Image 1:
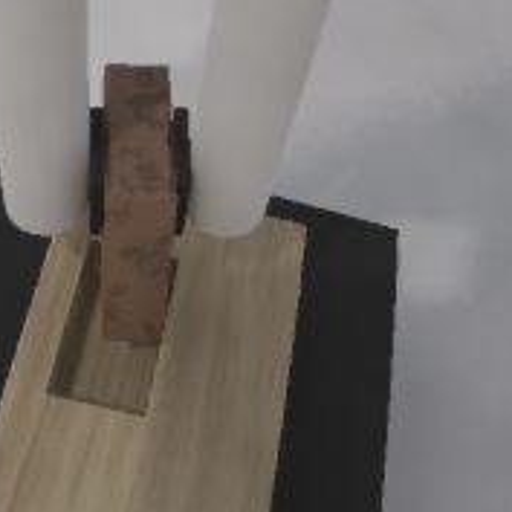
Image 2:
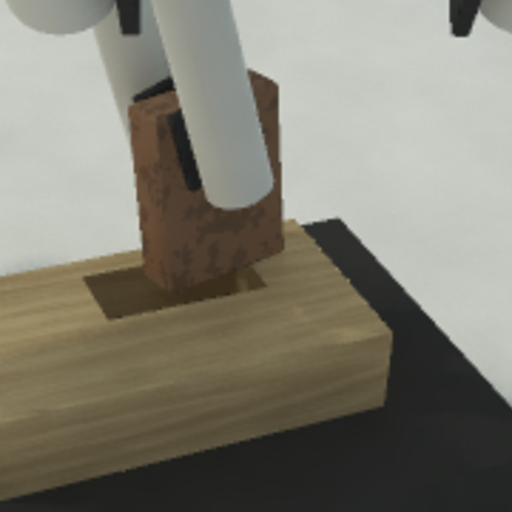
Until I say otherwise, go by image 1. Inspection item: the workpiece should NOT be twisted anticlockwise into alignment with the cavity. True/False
True
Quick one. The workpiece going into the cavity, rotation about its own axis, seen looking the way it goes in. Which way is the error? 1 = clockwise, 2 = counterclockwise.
2
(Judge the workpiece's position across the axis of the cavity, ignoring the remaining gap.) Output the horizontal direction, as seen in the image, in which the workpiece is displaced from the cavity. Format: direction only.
right
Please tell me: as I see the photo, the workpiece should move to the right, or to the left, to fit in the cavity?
To the left
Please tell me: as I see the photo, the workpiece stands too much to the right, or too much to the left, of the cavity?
Too much to the right
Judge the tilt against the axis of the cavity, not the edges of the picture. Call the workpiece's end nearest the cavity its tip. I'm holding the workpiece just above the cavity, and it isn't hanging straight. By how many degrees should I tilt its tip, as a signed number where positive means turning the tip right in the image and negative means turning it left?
-5°
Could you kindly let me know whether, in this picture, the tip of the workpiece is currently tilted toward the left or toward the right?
The tip is tilted toward the right.
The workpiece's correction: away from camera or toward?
Toward the camera.
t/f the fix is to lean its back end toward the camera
false
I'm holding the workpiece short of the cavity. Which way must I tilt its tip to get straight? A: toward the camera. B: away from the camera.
A
